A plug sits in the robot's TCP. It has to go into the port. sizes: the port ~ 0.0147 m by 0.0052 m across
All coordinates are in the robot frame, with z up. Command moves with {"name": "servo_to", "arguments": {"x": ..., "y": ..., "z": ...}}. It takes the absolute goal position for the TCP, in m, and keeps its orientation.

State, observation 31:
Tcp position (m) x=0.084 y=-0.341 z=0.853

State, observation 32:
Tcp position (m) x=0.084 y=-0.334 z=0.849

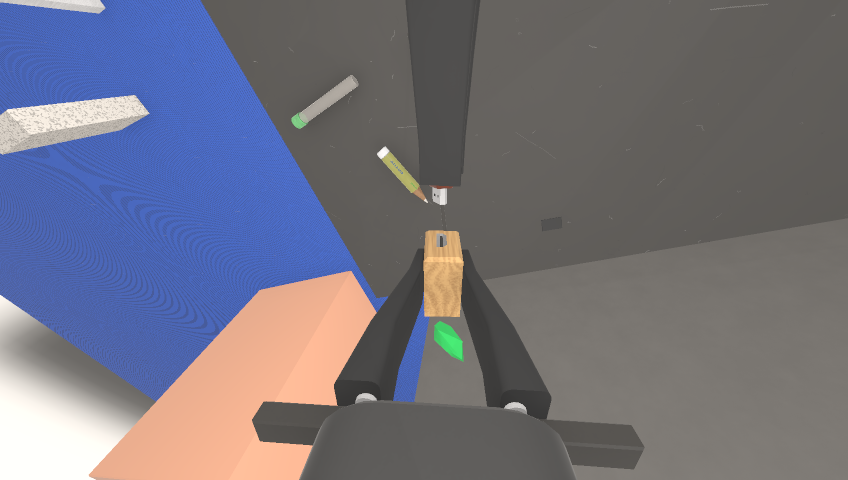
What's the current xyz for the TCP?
x=0.084 y=-0.334 z=0.849
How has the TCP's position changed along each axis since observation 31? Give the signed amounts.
x=0.000 y=0.007 z=-0.004
